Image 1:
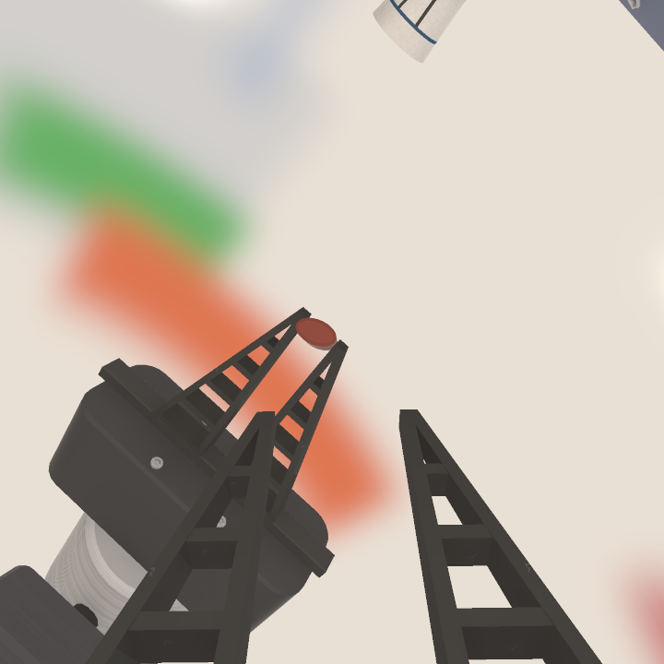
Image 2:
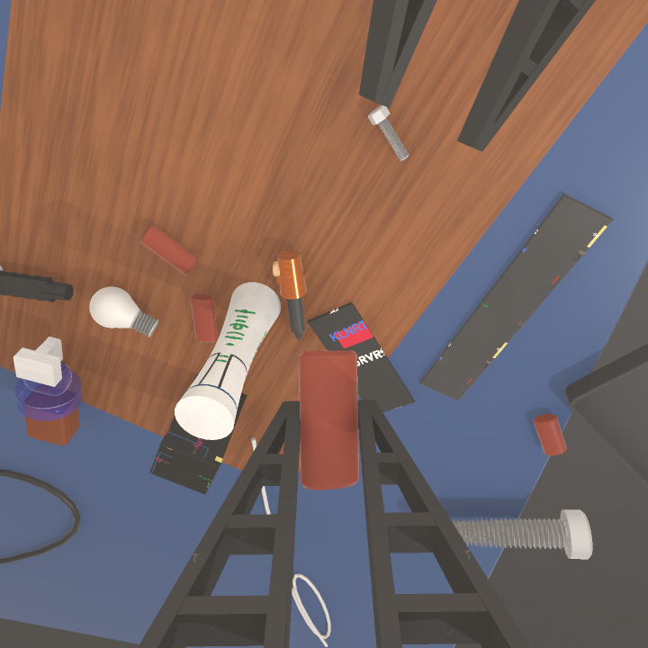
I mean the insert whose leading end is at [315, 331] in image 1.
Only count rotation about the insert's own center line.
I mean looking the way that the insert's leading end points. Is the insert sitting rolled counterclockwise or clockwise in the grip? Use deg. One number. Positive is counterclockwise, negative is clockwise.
-18.5
